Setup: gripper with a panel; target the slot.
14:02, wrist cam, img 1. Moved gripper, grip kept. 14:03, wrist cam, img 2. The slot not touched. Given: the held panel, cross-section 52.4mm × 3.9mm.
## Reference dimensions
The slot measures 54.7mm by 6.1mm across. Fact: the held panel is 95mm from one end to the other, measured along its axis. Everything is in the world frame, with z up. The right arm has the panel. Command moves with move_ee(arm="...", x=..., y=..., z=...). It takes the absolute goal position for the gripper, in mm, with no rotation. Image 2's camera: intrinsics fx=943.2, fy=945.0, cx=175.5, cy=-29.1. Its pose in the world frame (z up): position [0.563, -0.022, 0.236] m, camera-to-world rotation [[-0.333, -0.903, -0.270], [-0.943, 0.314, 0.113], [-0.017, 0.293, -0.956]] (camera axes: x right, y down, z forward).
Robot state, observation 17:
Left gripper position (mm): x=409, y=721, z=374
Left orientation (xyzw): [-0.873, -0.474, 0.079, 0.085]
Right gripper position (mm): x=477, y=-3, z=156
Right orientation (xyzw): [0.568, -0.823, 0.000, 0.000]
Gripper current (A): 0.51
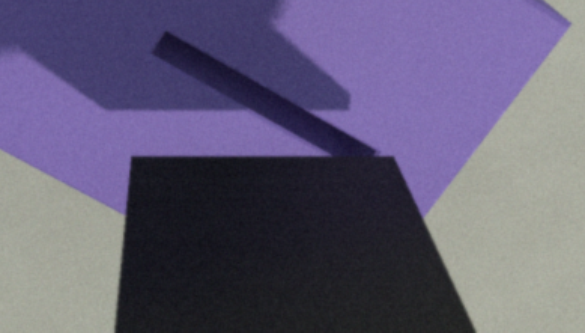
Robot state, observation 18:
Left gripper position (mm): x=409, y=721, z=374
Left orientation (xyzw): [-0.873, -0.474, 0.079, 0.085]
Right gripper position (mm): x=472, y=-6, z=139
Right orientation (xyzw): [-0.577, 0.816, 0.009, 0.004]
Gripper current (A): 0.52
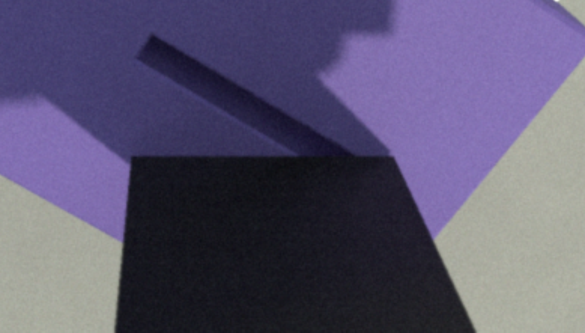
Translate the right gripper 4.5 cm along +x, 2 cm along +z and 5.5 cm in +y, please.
move_ee(arm="right", x=517, y=49, z=159)
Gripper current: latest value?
0.52 A
